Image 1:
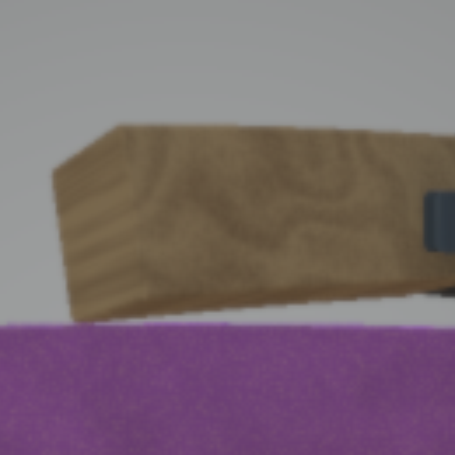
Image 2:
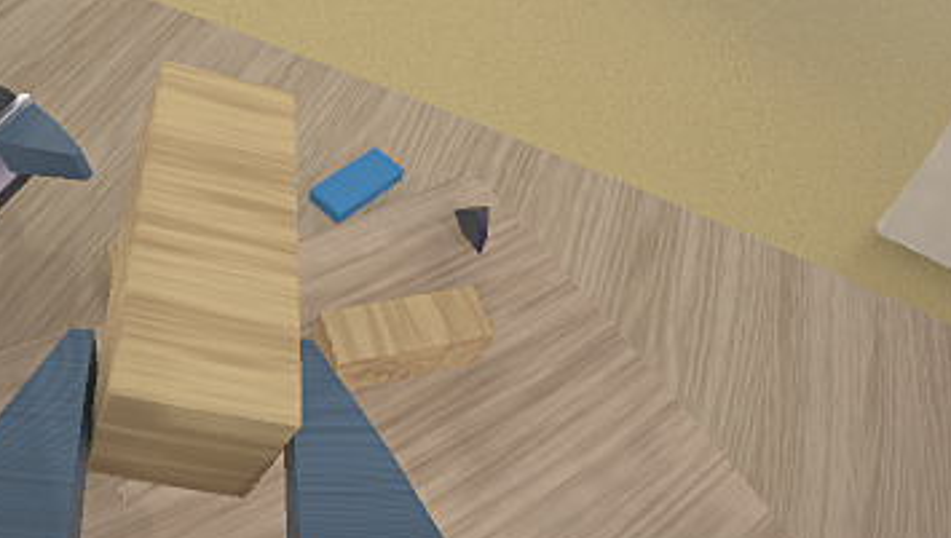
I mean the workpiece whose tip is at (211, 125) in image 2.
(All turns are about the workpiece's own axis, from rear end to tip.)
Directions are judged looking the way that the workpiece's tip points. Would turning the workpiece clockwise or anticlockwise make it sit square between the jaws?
anticlockwise

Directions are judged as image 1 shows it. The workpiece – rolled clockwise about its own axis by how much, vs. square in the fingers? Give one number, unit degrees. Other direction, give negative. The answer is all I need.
-13
